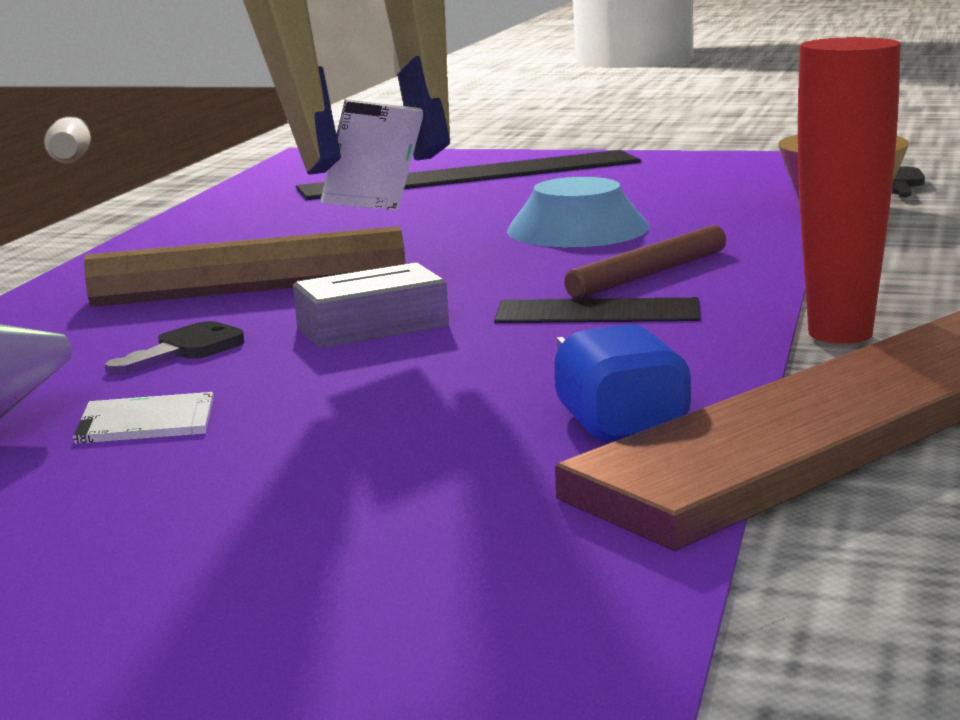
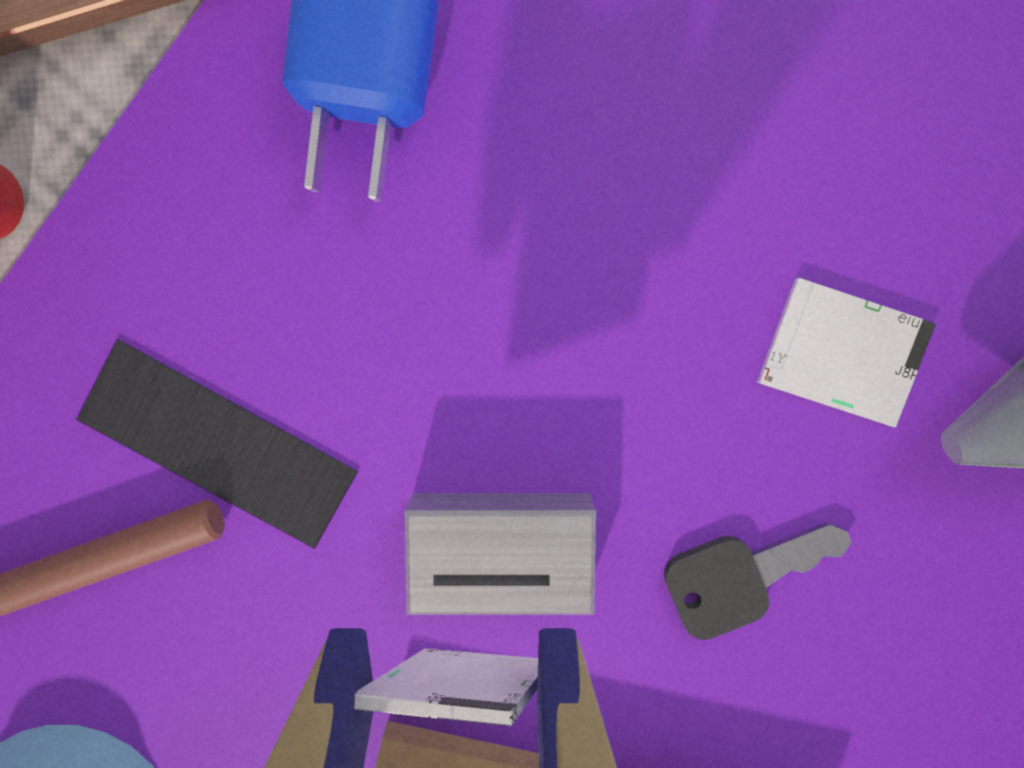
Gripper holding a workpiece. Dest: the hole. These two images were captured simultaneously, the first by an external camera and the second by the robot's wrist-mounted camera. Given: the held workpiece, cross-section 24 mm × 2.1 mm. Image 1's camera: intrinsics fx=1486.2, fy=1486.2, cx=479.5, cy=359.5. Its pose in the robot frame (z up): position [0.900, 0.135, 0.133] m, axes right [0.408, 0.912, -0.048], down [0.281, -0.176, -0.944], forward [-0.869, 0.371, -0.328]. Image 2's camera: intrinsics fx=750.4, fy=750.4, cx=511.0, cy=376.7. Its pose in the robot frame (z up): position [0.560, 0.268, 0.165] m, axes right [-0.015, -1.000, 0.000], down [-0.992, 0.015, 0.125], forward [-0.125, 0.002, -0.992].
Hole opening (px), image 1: (371, 276)
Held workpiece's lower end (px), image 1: (359, 205)
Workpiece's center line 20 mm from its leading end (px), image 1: (375, 143)
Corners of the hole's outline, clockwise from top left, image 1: (330, 281), (408, 269), (411, 271), (333, 284)
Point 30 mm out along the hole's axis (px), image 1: (363, 176)
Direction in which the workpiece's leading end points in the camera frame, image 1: [-0.26, 0.85, 0.45]
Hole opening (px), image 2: (491, 580)
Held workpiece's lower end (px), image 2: (486, 659)
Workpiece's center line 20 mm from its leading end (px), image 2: (454, 687)
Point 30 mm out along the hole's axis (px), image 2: (486, 649)
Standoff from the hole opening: 20.0 mm
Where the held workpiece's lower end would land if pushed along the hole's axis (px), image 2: (489, 612)
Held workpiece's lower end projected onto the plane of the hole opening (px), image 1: (364, 270)
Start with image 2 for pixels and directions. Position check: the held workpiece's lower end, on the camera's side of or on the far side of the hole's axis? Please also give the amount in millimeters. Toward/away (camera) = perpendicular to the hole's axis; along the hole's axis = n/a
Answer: 7.0 mm to the far side
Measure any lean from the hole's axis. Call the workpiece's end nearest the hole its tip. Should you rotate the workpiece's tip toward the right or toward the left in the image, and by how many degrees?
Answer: Toward the left, 14°
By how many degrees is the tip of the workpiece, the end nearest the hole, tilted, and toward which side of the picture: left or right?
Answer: 14° to the right
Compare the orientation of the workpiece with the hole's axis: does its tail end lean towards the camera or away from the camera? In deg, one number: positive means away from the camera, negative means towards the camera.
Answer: -14
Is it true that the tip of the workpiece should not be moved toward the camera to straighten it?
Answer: No
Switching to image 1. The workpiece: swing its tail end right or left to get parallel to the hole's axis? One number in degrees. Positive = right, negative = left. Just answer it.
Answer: -17
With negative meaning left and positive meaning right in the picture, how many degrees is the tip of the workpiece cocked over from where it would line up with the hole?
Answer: -17°
